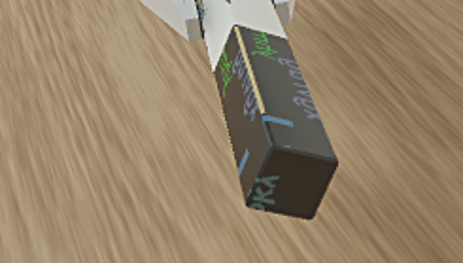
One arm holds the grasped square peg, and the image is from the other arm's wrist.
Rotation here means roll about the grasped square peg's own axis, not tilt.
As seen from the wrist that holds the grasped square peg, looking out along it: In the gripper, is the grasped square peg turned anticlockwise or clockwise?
Anticlockwise
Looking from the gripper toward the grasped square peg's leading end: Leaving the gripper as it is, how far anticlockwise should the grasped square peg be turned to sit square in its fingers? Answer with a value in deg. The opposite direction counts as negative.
-28
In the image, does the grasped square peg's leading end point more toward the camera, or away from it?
Toward
